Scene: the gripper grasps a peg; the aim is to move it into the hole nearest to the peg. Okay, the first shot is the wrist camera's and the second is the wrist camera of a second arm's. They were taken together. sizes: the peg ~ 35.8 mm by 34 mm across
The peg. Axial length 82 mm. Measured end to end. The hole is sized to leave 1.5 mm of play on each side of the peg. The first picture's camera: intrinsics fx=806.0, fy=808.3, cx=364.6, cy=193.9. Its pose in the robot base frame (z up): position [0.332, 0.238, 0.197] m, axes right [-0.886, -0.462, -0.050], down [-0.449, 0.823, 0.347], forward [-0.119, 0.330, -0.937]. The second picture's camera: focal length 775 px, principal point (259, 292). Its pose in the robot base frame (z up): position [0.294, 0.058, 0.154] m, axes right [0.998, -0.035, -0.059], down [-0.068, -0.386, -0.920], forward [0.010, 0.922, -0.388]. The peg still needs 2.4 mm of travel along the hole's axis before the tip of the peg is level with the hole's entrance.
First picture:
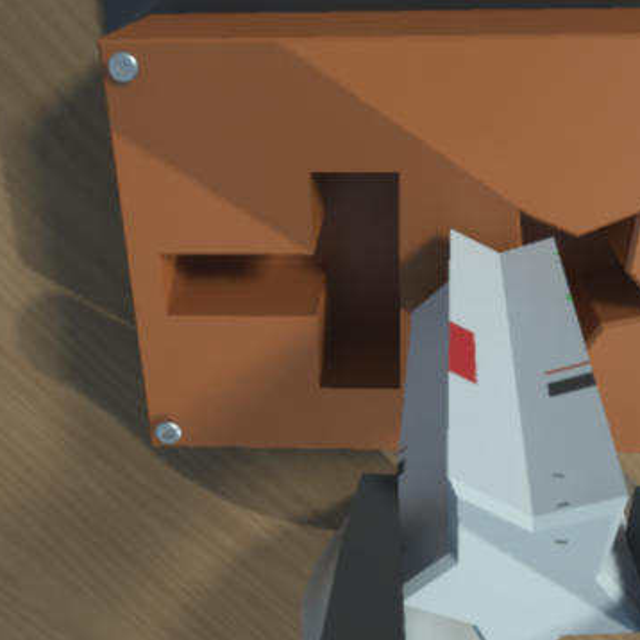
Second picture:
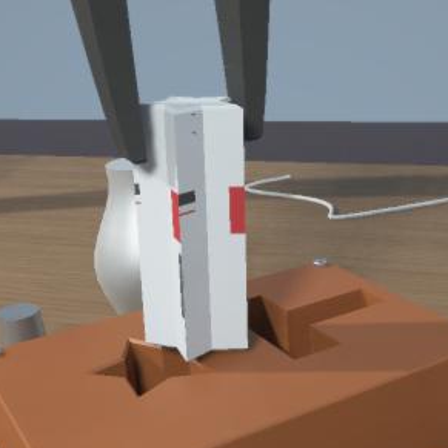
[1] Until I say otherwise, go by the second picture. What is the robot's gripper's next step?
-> Tilt the peg's rear end 3° left, pivoting on its tip. Twist it 4° counterclockwise, as seen from its rear end. Move the peg 16.5 mm left and 7.2 mm to the near side. Then push it straight in.
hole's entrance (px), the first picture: (573, 287)
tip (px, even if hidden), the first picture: (494, 293)
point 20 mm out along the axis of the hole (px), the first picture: (592, 332)
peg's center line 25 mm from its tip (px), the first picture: (500, 352)
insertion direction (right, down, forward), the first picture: [0.05, -0.35, 0.94]
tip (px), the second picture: (200, 341)
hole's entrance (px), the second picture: (154, 362)
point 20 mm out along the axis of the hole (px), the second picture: (147, 308)
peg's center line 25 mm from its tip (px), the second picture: (197, 274)
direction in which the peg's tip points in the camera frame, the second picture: [0.01, 0.93, 0.36]
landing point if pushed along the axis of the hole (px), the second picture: (200, 347)
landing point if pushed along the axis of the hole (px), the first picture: (493, 288)
